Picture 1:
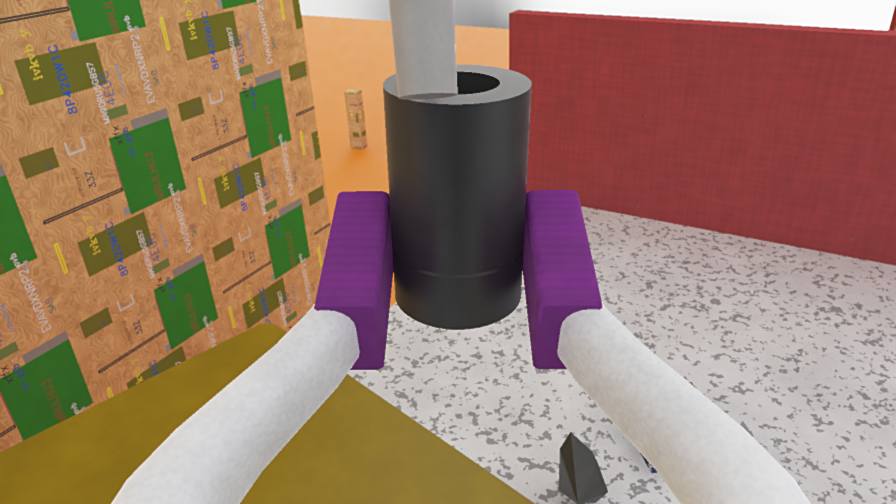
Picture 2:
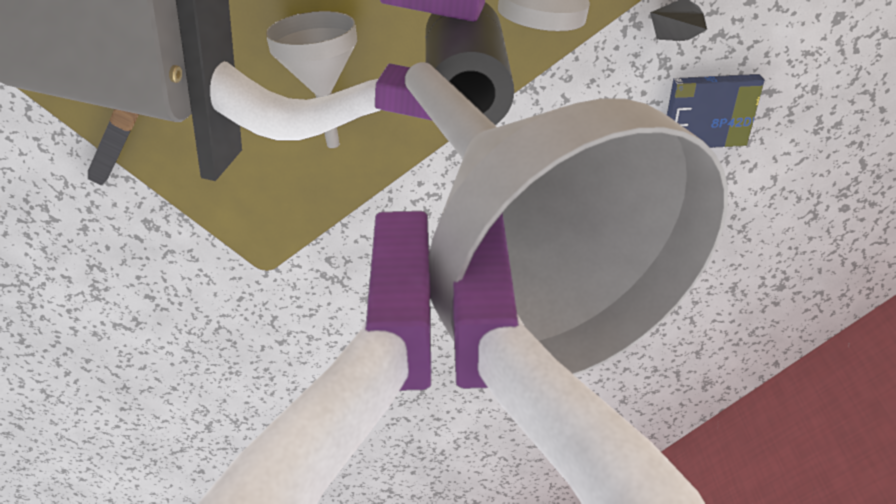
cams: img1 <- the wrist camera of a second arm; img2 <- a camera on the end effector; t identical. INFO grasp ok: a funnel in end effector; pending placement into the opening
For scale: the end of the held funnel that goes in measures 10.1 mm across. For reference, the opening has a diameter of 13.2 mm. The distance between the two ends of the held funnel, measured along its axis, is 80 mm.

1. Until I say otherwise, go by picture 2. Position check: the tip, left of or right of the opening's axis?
Left
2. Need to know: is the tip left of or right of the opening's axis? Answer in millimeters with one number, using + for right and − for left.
-12.3
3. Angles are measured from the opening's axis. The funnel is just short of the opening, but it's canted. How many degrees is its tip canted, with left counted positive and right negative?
+22°
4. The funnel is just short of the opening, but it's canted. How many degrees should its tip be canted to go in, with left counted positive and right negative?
-22°
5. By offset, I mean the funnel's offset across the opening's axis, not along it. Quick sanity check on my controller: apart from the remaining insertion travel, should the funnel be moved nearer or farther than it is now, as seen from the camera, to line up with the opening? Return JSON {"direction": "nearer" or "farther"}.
{"direction": "farther"}
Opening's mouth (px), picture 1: [457, 82]
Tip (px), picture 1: [427, 96]
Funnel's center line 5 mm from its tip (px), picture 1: [425, 58]
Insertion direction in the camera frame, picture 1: [0.01, 0.87, 0.49]
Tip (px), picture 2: [420, 77]
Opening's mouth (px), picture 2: [469, 94]
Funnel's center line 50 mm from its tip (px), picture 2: [513, 180]
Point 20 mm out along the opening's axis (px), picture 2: [474, 134]
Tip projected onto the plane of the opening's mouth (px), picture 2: [420, 75]
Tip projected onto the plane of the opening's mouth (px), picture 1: [428, 108]
